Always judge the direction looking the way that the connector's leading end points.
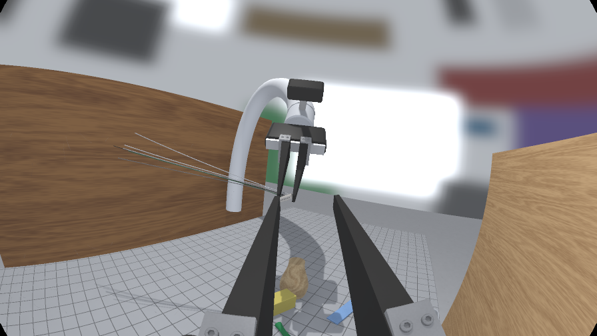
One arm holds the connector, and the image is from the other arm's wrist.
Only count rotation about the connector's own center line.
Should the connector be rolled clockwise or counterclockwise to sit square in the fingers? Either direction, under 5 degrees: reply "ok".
counterclockwise
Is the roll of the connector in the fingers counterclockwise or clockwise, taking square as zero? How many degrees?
clockwise, 25 degrees
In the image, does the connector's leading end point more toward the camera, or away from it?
toward
